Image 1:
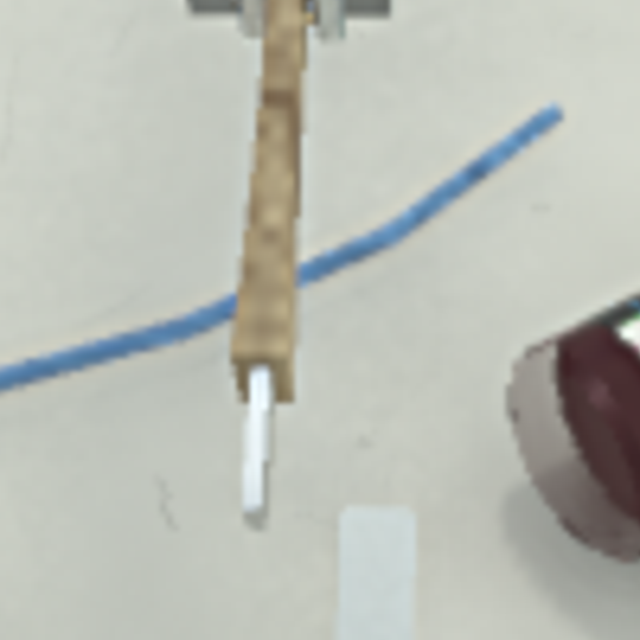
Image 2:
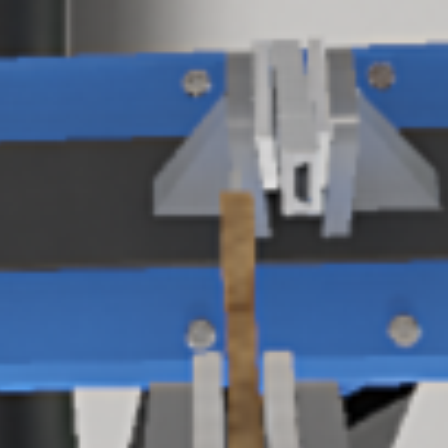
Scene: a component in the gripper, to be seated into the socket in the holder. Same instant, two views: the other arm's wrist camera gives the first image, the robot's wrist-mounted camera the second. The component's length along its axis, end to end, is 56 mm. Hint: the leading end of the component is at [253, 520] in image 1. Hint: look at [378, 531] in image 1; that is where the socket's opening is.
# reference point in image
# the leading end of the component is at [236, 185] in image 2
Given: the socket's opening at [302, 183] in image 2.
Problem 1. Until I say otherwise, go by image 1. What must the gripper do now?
Swing the component's rear end 5 degrees farther from the camera, pivoting on its tip. Shift the component 7 mm right and 1 mm closer to the camera. Then slide it straight in.
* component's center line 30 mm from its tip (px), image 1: [284, 70]
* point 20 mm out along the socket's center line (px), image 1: [384, 224]
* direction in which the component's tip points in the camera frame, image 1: [-0.05, 0.82, -0.58]
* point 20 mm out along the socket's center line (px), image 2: [315, 276]
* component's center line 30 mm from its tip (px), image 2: [242, 367]
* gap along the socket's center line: 0 mm
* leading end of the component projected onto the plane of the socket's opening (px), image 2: [236, 183]
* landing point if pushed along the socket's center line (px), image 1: [253, 528]
